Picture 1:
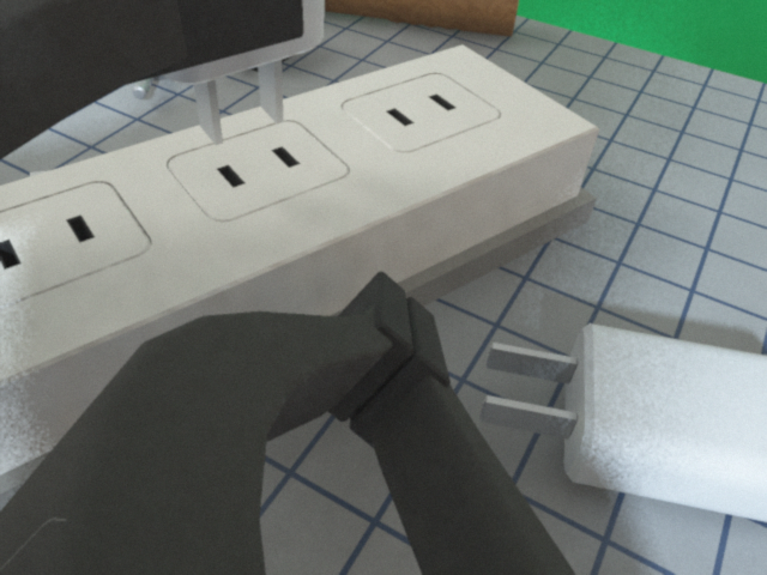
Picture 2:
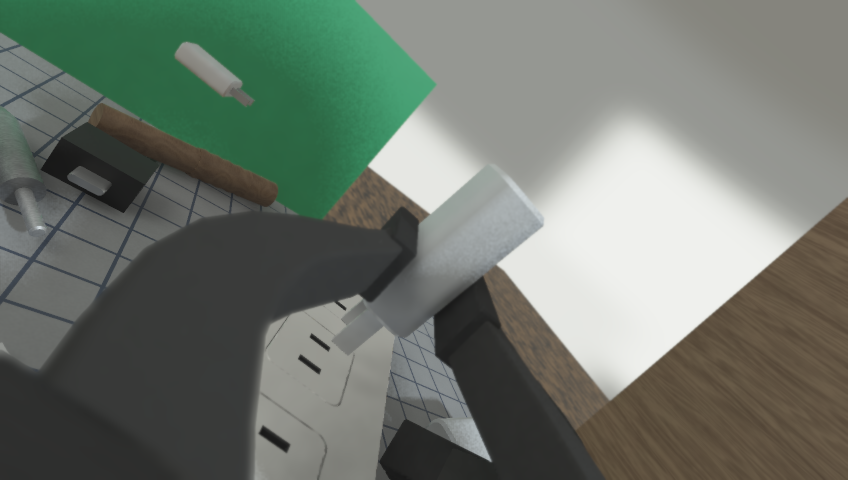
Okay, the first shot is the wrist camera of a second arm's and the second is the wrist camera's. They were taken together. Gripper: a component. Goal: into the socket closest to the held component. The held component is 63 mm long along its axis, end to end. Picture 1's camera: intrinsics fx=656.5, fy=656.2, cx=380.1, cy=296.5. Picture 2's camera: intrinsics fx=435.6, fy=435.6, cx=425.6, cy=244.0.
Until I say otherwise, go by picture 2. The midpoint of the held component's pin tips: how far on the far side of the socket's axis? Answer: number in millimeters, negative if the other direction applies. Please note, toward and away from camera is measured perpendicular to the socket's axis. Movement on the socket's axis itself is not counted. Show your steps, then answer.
Picture 2: leading end at (343, 336), socket at (315, 352)
Picture 1: leading end at (242, 125), socket at (258, 166)
Let g be the gap along the axis, d the offset away from picture 2's camera, and s the offset to the right in picture 2
s ≈ 2.8 mm
In picture 2 it looks 8.6 mm out along the axis: 0.86 g + 0.52 d - 0.01 s = 8.6
In picture 1 it looks -2.2 mm across the axis (right is positive): 0.97 d + 0.25 s = -2.2
Solving: g = 11.8 mm, d = -3.0 mm
Answer: -3.0

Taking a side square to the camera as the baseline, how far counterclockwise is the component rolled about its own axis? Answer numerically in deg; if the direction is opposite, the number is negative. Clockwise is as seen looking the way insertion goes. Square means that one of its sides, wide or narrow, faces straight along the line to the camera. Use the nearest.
14

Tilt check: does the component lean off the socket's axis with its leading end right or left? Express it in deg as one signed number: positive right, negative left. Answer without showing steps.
-6

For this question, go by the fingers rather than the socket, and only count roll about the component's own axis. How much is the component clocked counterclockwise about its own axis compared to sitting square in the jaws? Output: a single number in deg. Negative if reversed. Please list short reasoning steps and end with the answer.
Across its leading end, its midline runs from (336, 328) to (351, 343)
Square in the fingers, that would run from (336, 328) to (351, 343)
So it's rolled about 0°
Answer: 0
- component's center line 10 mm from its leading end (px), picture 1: (238, 79)
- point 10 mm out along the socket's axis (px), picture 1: (254, 123)
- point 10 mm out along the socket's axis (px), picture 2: (336, 330)
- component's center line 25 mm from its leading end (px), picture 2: (408, 281)
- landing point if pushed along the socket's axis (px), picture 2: (318, 363)
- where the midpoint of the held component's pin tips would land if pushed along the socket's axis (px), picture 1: (248, 176)
